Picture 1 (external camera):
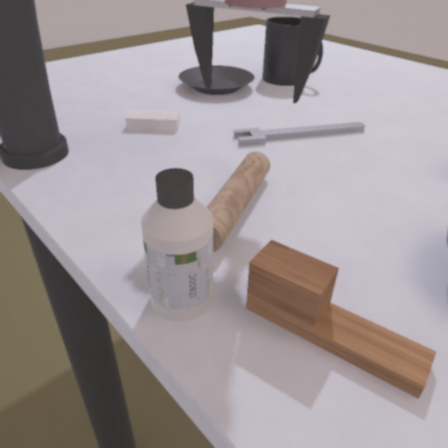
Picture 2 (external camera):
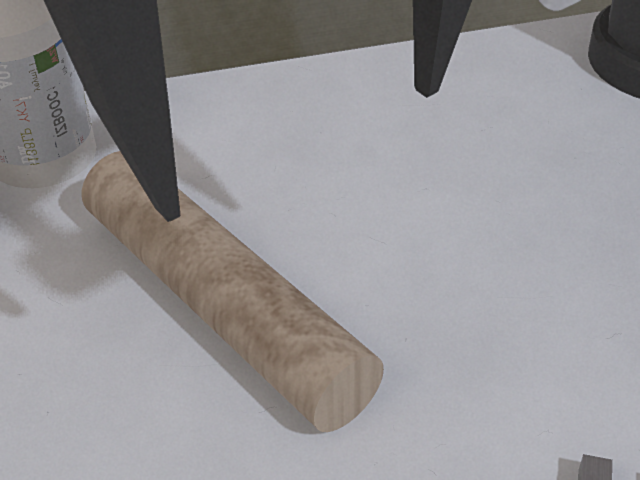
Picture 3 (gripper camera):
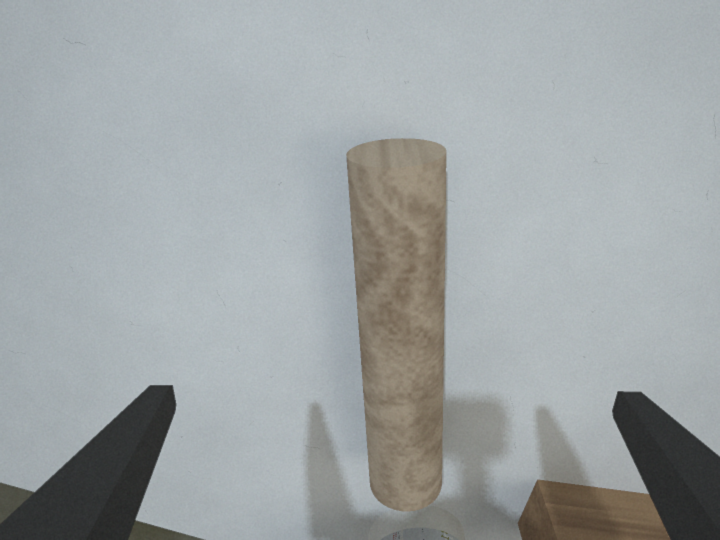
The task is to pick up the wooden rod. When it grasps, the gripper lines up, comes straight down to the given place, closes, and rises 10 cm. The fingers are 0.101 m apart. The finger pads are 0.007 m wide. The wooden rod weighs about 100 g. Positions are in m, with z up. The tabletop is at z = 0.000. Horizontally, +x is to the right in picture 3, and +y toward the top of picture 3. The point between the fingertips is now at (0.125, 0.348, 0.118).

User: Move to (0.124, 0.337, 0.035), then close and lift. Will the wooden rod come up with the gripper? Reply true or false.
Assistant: false
